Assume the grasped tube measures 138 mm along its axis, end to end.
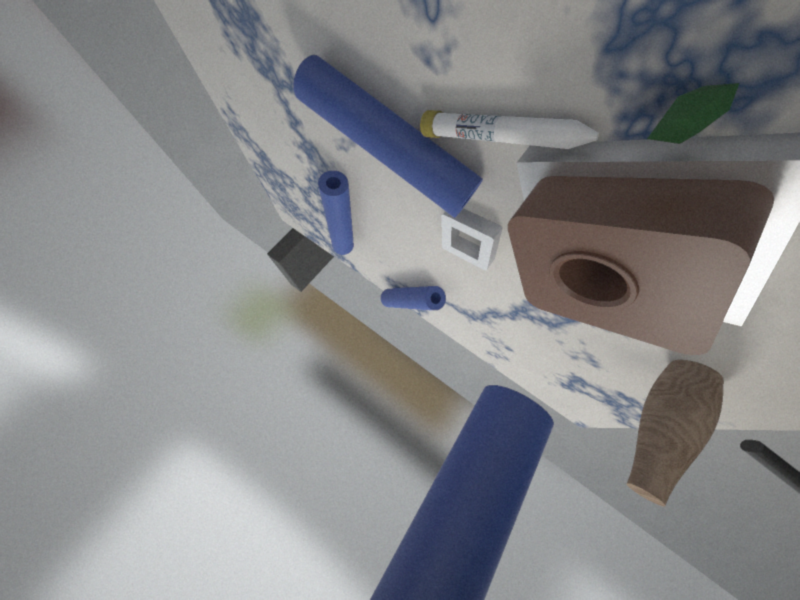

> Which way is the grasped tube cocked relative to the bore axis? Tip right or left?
Left
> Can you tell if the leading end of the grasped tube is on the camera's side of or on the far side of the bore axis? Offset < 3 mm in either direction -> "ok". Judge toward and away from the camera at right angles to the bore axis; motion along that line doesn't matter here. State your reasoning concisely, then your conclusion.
Tip at x=516, y=407, bore at x=589, y=283
Gap along the axis ≈ 71.8 mm
Pushed straight in, it lands at x=588, y=283
Its miss has a component of 0.0 px away from the camera
Scale that way ≈ 1.25 px/mm
Offset = 0.0 / 1.25 = 0.0 mm
Answer: ok
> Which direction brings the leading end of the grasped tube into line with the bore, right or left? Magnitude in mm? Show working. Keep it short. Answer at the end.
Tip at x=516, y=407, bore at x=589, y=283
Gap along the axis ≈ 71.8 mm
Pushed straight in, it lands at x=588, y=283
Its miss has a component of 0.4 px left
Scale that way ≈ 2.29 px/mm
Offset = 0.4 / 2.29 = 0.2 mm
Answer: 0.2 mm right
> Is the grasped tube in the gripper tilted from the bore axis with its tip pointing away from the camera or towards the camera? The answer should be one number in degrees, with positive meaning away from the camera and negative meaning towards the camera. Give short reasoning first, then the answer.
If it were straight, the grasped tube would be seen about 77° from end-on
It's seen about 68° from end-on
Its tail end leans 77 - 68 = 9° towards the camera, so its tip points away from the camera
Answer: 9
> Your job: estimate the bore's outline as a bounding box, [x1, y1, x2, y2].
[557, 261, 625, 304]
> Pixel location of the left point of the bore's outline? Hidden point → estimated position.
x=558, y=270
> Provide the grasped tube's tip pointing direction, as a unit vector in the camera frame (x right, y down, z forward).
[0.56, -0.70, 0.44]
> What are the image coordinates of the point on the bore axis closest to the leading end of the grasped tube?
x=516, y=407
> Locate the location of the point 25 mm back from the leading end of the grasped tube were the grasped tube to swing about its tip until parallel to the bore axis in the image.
x=485, y=459
